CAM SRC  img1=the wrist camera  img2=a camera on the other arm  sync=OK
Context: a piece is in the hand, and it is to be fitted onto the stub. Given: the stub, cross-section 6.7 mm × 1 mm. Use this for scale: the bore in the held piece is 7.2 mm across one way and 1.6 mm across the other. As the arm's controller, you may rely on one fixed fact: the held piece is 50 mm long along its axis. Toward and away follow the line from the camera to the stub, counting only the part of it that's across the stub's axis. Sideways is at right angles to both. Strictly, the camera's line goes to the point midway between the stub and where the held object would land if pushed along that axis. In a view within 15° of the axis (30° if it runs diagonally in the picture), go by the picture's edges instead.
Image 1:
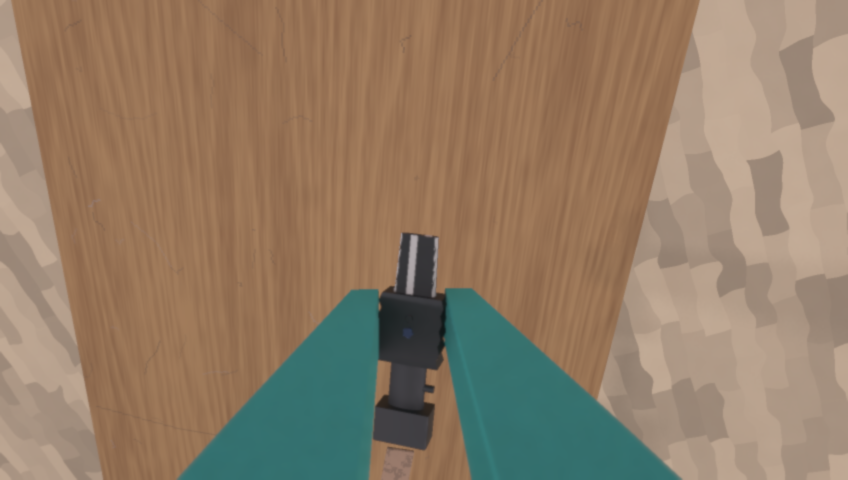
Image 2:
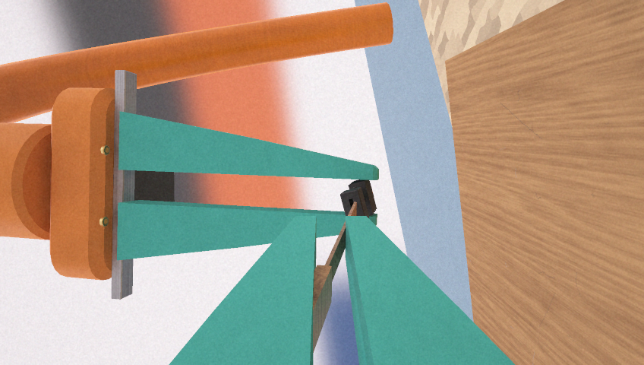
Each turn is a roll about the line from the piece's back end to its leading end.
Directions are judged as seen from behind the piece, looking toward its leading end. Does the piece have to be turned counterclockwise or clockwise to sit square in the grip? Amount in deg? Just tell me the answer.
16° counterclockwise
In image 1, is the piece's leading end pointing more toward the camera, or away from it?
Away
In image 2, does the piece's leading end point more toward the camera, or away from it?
Toward
